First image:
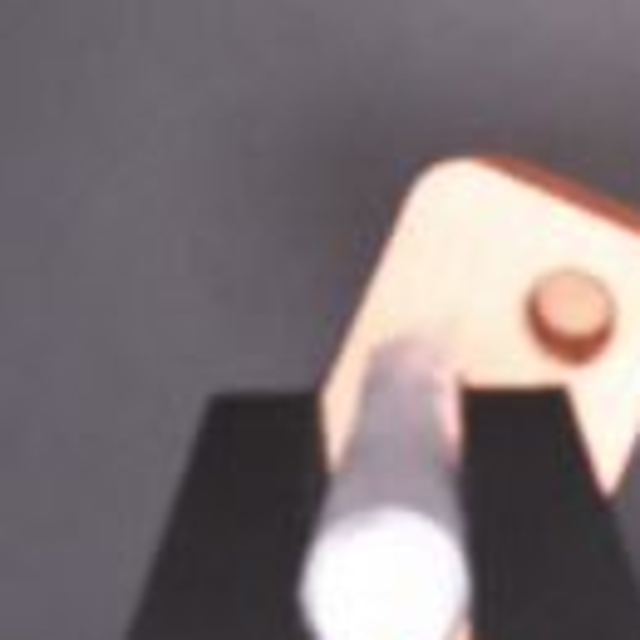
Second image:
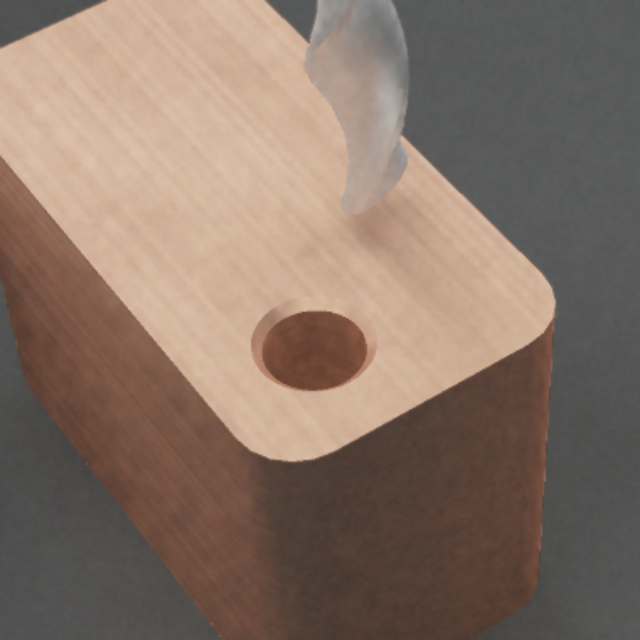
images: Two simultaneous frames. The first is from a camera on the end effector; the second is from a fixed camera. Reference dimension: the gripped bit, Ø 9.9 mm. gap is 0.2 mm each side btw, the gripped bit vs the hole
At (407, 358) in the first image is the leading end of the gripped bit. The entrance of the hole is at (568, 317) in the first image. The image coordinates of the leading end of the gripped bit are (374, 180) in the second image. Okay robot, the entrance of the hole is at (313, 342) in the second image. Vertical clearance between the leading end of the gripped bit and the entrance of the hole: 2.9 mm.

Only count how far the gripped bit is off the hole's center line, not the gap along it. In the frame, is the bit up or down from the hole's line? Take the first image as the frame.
It's down from the line in the frame.
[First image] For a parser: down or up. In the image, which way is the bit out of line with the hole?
down
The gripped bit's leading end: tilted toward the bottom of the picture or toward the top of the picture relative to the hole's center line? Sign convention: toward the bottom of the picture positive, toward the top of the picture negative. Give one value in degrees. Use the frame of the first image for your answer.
0
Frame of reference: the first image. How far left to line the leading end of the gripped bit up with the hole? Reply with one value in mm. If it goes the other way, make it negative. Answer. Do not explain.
-19
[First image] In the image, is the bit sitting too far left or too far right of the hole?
Left
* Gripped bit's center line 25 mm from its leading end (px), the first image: (403, 399)
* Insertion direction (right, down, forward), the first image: [0.18, 0.09, 0.98]
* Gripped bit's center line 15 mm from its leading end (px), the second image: (359, 84)
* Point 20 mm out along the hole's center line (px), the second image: (303, 197)
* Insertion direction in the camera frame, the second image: [0.03, 0.62, 0.79]
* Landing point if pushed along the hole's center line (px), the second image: (375, 200)
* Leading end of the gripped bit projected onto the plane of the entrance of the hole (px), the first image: (411, 354)
